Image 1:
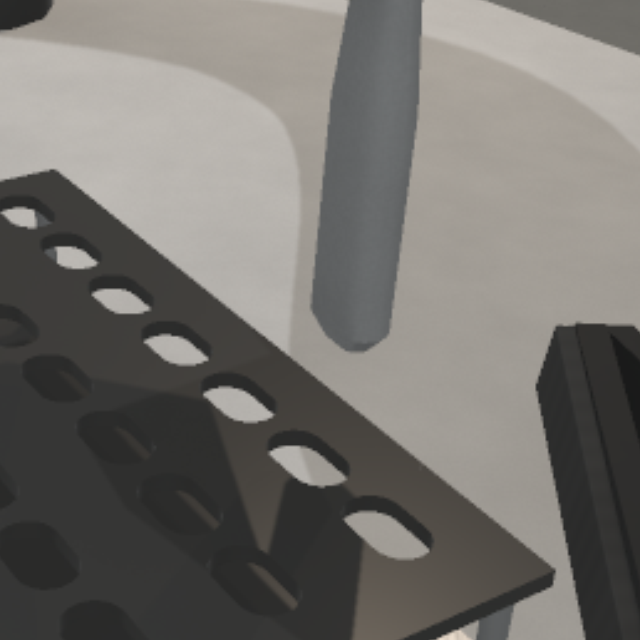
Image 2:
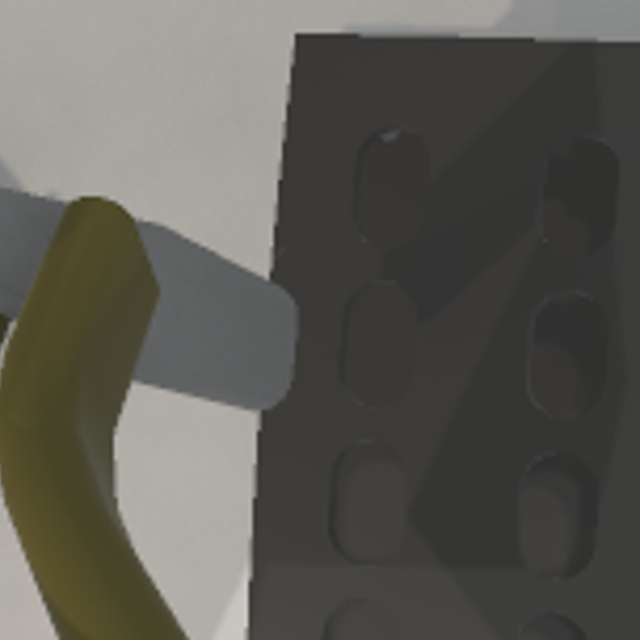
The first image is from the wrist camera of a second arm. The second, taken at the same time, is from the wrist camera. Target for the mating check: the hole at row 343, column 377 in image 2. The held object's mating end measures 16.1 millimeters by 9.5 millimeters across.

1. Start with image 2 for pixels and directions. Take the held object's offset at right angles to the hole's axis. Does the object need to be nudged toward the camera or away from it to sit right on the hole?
Toward it
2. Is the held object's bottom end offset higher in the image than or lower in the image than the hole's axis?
Lower
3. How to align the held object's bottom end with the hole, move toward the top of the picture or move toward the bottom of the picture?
Up
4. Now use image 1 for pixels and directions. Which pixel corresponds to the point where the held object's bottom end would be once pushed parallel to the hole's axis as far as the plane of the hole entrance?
[337, 434]
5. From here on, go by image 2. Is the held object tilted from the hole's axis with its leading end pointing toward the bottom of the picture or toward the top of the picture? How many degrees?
1.9 deg down
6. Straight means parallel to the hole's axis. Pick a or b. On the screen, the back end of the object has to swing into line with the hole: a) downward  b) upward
a
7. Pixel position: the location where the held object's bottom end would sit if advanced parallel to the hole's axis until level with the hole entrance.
[315, 362]
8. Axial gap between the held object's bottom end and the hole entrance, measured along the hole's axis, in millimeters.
20 mm
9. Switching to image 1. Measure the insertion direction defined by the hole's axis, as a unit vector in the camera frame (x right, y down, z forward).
[-0.04, 0.86, 0.50]
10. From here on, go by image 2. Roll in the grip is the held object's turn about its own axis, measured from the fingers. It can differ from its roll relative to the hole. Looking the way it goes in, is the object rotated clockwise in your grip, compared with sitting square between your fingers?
Yes
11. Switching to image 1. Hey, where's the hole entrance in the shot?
[308, 457]
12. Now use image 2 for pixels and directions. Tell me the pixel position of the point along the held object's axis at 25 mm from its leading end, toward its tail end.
[201, 324]
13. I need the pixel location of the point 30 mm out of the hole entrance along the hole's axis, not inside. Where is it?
[312, 321]
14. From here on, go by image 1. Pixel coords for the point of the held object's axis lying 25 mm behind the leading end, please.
[362, 209]
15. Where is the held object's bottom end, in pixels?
[347, 337]
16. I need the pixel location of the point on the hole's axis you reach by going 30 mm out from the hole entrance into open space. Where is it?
[322, 308]
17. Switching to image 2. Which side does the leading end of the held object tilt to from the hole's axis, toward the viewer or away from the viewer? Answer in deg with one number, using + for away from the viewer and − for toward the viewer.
0.6
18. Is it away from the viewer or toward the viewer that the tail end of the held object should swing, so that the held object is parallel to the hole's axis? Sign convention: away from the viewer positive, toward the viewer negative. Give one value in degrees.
0.6
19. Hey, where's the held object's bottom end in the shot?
[268, 350]
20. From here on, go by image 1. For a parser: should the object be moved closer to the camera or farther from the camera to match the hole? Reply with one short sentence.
It should be moved closer to the camera.
